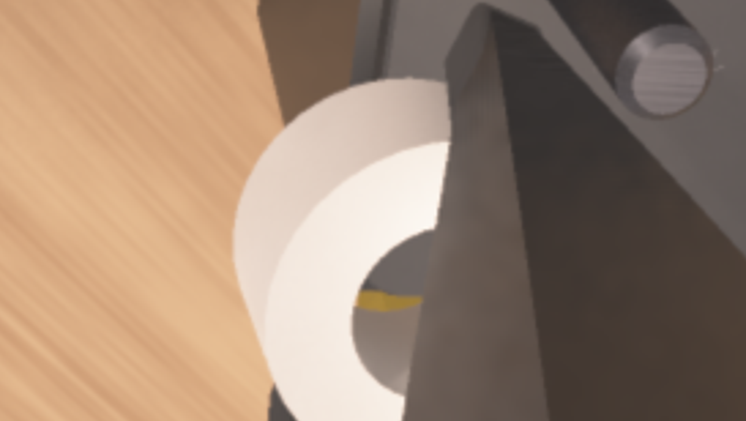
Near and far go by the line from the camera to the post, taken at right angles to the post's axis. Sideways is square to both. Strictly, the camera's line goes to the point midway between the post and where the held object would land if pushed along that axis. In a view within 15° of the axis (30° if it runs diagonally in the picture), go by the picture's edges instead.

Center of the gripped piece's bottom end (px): (393, 233)
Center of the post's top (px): (669, 79)
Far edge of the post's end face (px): (683, 108)
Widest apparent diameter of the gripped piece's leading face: 322 px
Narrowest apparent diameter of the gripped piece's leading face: 286 px
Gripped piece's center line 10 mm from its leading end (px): (419, 273)
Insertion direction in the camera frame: [-0.20, -0.51, 0.84]
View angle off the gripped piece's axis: 27.0 degrees
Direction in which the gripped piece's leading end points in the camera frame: [-0.27, -0.37, 0.89]
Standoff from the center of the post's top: 11 mm
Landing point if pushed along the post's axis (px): (375, 181)
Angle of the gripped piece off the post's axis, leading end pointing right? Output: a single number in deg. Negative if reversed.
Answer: -7.6
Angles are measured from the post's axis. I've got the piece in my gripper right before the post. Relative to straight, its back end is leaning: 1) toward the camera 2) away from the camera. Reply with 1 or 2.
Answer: 1
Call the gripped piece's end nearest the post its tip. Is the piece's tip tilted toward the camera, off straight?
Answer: No.
